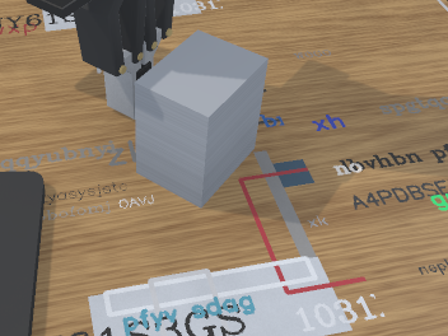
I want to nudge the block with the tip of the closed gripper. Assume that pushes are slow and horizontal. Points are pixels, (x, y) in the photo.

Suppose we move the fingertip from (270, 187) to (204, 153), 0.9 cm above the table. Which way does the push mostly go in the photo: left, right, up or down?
left

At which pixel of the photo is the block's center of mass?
(199, 118)

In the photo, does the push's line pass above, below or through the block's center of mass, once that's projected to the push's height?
Through it

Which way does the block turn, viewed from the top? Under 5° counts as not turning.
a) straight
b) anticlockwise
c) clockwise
a
